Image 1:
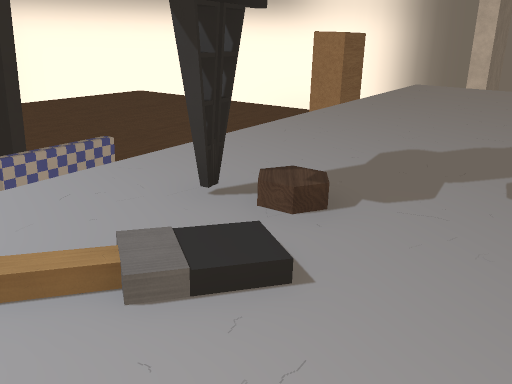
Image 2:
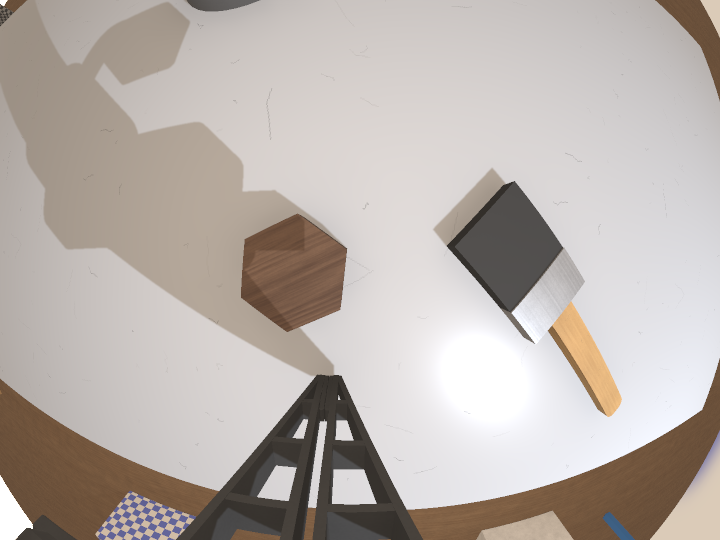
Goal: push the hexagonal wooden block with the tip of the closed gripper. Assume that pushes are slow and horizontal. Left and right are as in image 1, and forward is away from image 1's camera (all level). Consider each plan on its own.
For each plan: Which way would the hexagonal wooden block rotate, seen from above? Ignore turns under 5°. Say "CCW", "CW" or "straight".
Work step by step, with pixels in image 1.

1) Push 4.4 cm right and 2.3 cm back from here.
Center of mass: (292, 188)
Path: (209, 184) to (275, 197)
Looking along the push, its line passes 1.5 cm right of the center of mass.
Pushing on the right turns it counterclockwise.
Answer: CCW

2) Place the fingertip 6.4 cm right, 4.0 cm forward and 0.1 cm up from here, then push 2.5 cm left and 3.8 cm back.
Center of mass: (292, 188)
Path: (299, 171) to (267, 184)
Looking along the push, its line passes 2.2 cm right of the center of mass.
Pushing on the right turns it counterclockwise.
Answer: CCW

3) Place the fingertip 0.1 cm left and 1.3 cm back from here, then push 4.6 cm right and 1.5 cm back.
Center of mass: (292, 188)
Path: (206, 191) to (278, 200)
Looking along the push, its line passes 1.7 cm right of the center of mass.
Pushing on the right turns it counterclockwise.
Answer: CCW

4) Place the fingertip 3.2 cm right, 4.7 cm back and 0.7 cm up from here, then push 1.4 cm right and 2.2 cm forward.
Center of mass: (292, 188)
Path: (257, 198) to (279, 188)
The line of the push goes through the center of mass.
That leaves almost no lever to turn it.
Answer: straight
